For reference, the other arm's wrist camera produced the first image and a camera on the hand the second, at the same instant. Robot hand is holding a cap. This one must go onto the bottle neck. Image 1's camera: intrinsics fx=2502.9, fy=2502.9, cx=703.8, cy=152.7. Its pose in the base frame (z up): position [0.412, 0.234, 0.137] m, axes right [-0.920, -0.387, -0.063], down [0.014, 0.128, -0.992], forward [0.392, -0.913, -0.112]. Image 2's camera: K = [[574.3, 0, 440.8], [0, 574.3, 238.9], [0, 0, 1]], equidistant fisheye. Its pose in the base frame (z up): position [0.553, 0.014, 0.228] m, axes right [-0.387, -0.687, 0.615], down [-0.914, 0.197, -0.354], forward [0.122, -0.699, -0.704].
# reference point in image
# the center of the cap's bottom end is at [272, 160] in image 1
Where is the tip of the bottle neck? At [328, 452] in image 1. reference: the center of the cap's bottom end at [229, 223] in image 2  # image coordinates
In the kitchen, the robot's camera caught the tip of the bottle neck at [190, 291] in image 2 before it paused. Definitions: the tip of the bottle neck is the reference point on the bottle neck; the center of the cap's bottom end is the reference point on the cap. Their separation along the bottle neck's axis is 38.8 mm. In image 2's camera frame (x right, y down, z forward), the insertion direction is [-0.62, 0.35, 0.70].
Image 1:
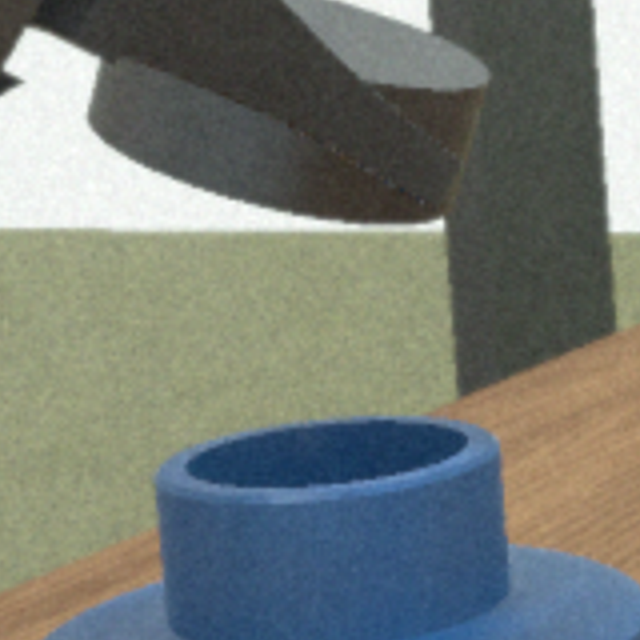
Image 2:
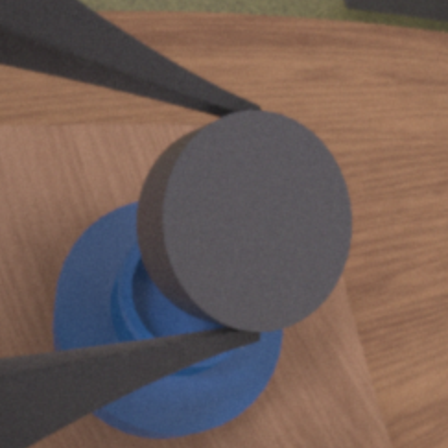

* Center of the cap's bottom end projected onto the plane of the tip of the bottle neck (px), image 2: [189, 272]
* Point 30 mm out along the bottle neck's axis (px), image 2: [220, 258]
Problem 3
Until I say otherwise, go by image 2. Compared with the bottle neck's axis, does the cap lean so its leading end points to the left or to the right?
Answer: Left
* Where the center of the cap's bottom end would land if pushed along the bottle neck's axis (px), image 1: [296, 448]
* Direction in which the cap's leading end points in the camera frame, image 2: [-0.74, 0.02, 0.67]
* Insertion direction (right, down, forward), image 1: [0.06, 0.99, 0.11]
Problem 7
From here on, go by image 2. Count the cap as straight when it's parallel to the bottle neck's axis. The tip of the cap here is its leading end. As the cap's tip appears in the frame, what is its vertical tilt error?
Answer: Tip tilted up
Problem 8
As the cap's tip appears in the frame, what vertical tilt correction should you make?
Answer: Tip tilted down
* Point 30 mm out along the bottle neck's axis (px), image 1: [309, 227]
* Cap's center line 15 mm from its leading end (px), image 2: [258, 220]
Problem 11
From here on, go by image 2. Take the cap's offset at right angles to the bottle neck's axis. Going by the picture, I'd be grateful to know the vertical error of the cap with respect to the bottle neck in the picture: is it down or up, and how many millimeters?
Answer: Up, 6 mm
